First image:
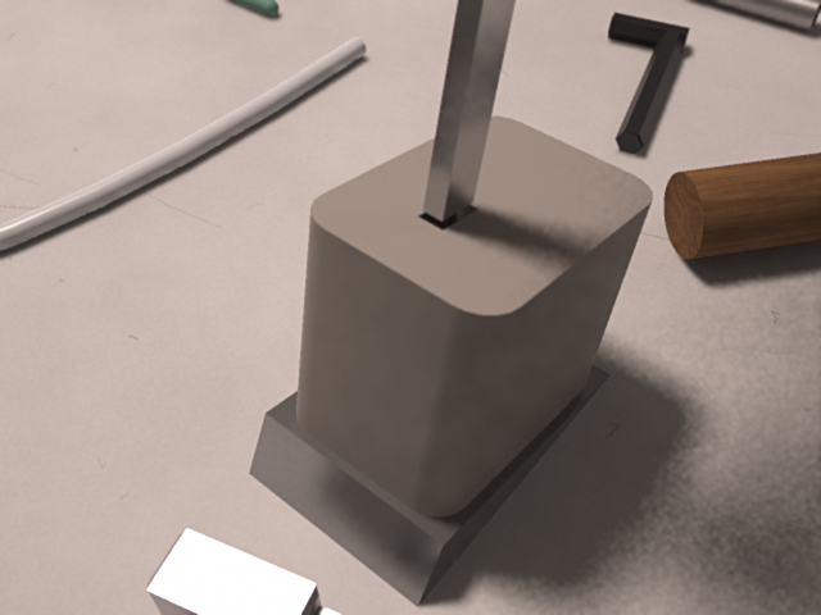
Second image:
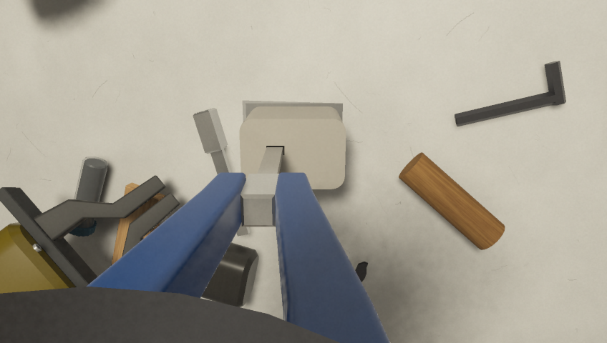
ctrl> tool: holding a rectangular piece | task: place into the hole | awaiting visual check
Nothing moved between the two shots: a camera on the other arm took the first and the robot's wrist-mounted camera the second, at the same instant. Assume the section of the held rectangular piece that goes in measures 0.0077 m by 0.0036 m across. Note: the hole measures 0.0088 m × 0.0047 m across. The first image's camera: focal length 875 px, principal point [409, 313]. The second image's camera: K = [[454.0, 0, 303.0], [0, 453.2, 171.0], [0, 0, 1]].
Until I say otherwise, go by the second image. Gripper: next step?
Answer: It's lined up and straight, so guide it straight in.
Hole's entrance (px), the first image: [448, 212]
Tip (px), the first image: [448, 206]
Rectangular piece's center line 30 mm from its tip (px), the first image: [486, 4]
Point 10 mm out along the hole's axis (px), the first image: [459, 152]
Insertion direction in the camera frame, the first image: [-0.13, 0.76, 0.63]
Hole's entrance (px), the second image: [275, 150]
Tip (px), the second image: [274, 150]
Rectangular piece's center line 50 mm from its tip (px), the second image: [266, 182]
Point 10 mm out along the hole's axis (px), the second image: [274, 155]
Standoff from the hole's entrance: 1.2 mm
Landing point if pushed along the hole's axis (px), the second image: [274, 150]
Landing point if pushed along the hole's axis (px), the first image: [447, 212]
